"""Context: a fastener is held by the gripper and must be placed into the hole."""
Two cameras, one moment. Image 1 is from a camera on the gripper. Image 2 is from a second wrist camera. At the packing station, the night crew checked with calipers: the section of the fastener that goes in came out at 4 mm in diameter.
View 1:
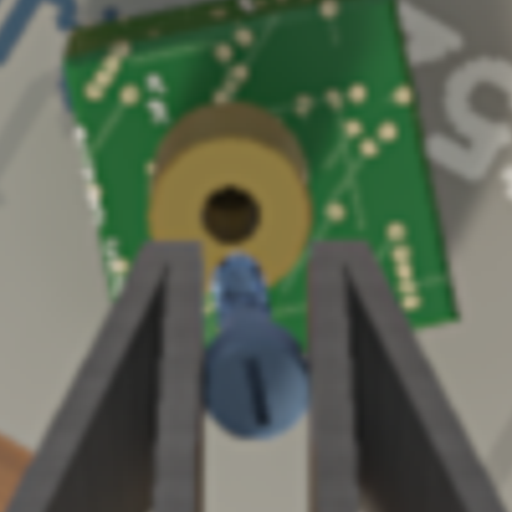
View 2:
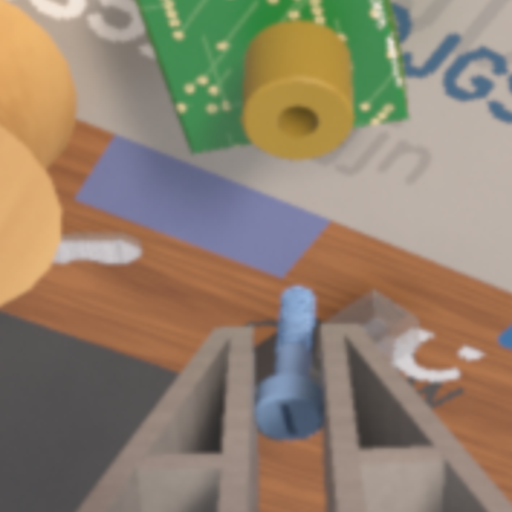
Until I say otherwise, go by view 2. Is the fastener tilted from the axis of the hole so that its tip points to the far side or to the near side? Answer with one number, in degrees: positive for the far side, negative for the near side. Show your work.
If it were straight, the fastener would be seen about 50° from end-on
It's seen about 44° from end-on
Its tail end leans 50 - 44 = 6° to the near side, so its tip points to the far side
Answer: 6
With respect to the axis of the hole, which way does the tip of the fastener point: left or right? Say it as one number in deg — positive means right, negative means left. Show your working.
Tip at [297, 298]
10 mm back along its center line: [293, 360]
If it were straight, that would be at [298, 366]
The difference has a component of 5.0 px left
At about 9.0 px/mm, that's 5.0 / 9.0 = 0.6 mm
Its tail end leans asin(0.6 / 10) = 3° that way, so its tip points right
Answer: 3
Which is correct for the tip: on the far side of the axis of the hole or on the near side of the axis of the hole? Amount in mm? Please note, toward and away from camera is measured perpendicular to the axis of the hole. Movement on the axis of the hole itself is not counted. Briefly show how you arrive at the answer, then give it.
View 2: tip at [297, 298], hole at [297, 121]
View 1: tip at [237, 277], hole at [230, 215]
Let g be the gap along the axis, d the offset away from view 2's camera, and s the offset to the right in view 2
s ≈ -0.1 mm
In view 2 it looks 20.5 mm out along the axis: 0.67 g + 0.74 d = 20.5
In view 1 it looks 4.6 mm out along the axis: 0.28 g - 0.96 d - 0.05 s = 4.6
Solving: g = 27.1 mm, d = 3.1 mm
Answer: Far side, 3.1 mm
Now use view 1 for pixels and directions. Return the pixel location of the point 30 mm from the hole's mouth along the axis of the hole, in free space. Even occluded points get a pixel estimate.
[236, 330]
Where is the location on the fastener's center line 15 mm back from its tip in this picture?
[253, 366]
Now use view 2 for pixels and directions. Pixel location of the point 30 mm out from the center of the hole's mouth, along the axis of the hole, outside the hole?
[299, 299]
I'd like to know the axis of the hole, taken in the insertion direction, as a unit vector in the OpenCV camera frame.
[0.01, -0.73, 0.69]
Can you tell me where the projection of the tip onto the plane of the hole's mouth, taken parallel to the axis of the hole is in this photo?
[297, 139]
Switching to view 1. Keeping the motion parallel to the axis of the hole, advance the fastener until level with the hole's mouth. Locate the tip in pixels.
[232, 180]
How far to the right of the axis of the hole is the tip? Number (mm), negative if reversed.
0.3
